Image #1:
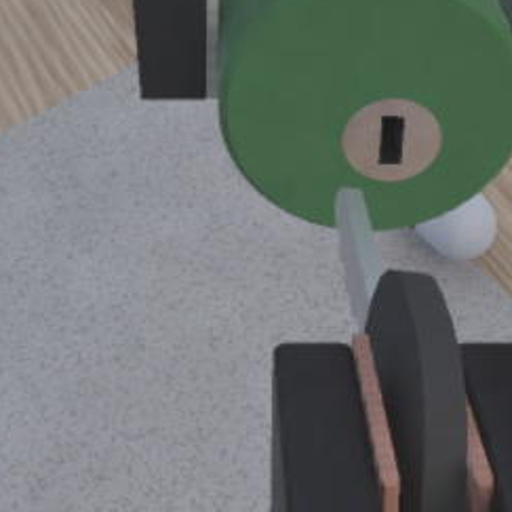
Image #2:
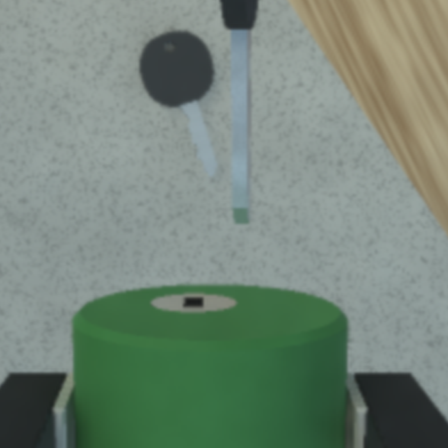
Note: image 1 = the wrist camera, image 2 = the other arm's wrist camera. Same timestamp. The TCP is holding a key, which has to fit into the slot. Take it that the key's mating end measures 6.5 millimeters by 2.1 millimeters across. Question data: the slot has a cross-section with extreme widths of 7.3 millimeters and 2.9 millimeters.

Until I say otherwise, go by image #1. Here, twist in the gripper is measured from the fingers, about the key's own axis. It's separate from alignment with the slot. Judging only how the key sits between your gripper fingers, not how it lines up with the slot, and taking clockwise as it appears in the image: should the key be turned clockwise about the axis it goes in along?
No
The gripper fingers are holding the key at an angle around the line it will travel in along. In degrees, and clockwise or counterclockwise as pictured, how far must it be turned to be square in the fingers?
7 degrees, counterclockwise
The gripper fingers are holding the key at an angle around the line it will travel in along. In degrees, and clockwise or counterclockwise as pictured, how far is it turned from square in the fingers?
7 degrees, clockwise
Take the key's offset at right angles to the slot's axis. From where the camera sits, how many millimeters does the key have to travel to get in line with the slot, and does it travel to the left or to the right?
7 mm, to the right
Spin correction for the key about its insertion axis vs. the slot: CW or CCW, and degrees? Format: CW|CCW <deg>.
CCW 7
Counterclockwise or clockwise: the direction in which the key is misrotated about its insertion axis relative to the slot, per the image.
clockwise
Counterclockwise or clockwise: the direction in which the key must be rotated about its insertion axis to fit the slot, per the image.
counterclockwise
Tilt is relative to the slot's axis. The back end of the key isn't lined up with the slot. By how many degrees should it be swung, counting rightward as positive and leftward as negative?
-3°
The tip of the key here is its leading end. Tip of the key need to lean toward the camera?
Yes
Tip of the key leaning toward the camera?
No
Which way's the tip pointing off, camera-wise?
Away from the camera.
